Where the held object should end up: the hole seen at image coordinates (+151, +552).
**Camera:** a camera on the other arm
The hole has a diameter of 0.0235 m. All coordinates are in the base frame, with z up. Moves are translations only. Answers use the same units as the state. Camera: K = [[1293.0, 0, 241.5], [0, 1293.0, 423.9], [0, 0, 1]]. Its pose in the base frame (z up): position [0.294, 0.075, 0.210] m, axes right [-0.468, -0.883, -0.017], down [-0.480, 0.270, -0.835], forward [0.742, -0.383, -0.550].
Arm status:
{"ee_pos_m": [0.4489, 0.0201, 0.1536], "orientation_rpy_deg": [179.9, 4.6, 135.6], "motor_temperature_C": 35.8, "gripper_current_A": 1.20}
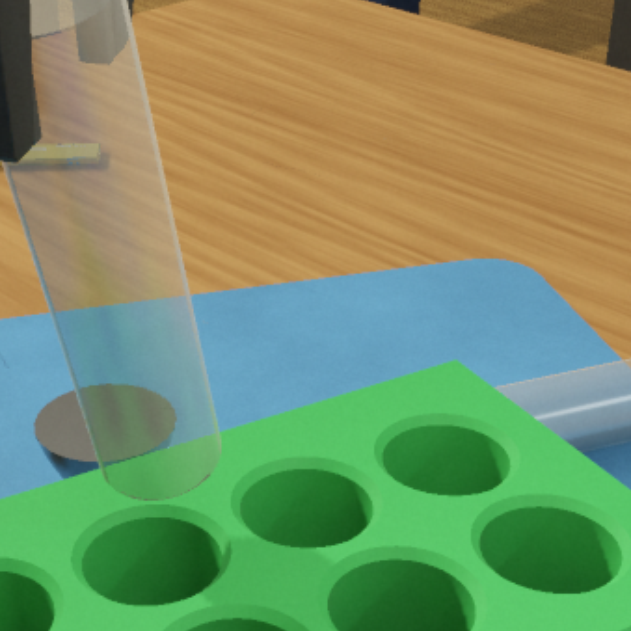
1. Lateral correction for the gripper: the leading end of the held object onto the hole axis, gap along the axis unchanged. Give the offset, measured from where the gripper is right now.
[-0.0097, 0.0070, 0.0000]
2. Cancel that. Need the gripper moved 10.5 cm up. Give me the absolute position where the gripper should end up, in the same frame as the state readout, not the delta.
[0.4489, 0.0201, 0.2586]
